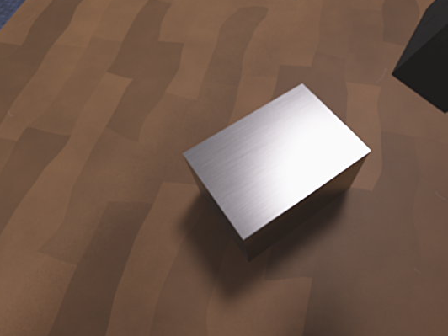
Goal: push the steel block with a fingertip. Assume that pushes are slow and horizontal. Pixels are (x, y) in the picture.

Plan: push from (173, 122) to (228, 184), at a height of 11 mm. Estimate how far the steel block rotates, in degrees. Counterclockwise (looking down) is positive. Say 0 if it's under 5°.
31
